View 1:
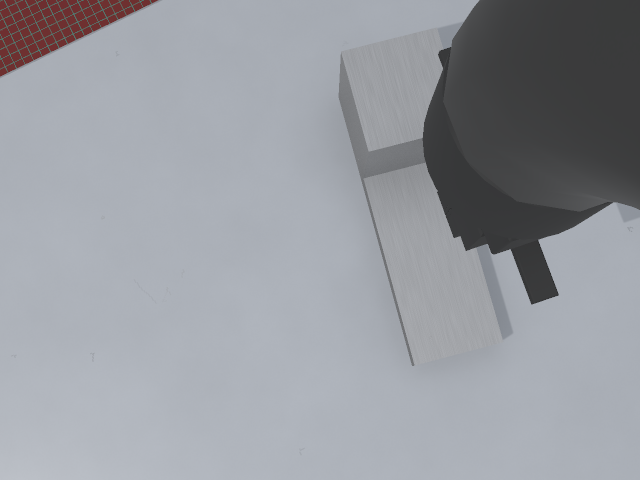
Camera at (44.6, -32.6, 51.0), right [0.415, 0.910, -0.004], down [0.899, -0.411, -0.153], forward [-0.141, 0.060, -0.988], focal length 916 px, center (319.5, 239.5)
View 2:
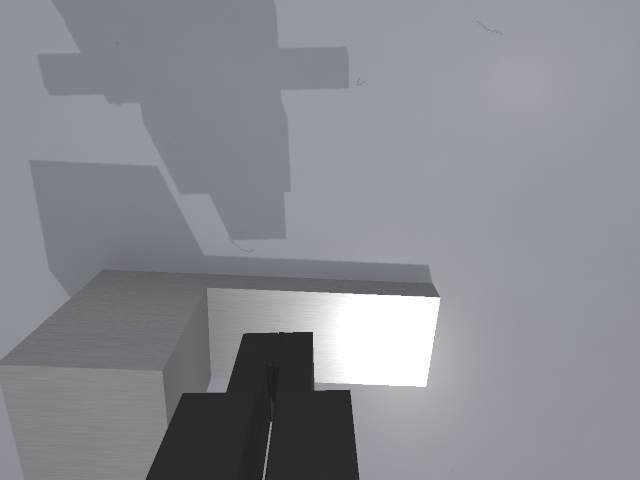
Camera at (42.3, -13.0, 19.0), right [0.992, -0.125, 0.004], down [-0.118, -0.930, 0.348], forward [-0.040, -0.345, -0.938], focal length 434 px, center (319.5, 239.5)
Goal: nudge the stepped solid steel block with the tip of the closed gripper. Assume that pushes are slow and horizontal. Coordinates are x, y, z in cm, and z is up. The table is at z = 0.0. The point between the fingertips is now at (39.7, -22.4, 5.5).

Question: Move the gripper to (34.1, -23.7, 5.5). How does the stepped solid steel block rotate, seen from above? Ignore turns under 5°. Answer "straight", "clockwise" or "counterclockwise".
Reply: straight
